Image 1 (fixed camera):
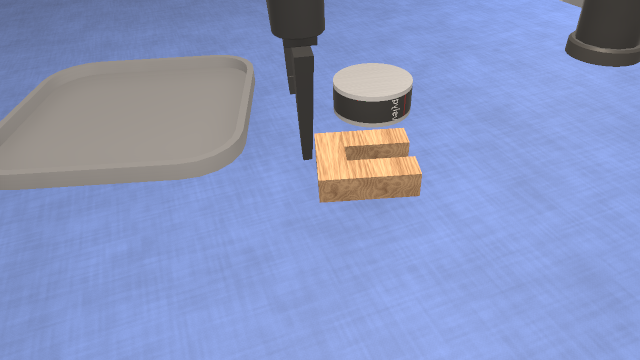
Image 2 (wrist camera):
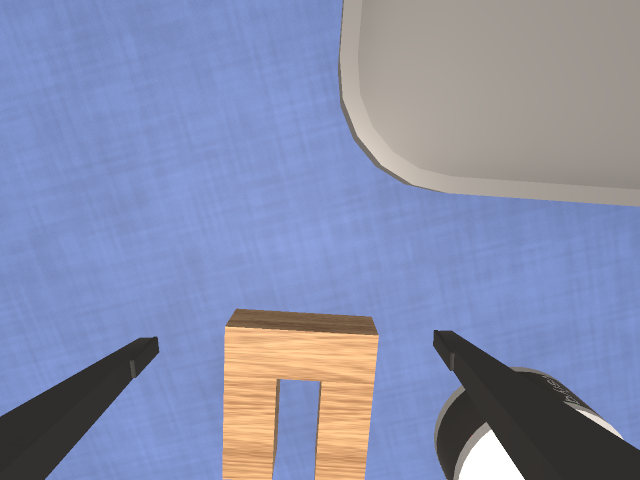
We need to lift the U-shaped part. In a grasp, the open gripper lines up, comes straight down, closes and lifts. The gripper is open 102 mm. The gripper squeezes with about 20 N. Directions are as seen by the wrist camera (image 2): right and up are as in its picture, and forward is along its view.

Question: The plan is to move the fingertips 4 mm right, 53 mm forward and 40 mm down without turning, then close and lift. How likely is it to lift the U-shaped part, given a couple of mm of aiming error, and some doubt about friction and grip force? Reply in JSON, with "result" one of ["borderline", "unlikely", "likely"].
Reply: {"result": "likely"}

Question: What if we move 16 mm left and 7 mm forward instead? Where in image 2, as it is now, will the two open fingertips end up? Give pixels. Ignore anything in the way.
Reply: (127, 338) and (387, 332)

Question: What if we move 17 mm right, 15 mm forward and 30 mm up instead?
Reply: (215, 261) and (461, 256)

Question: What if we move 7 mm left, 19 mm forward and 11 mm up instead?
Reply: (162, 305) and (401, 300)

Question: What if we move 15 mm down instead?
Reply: (158, 385) and (433, 379)
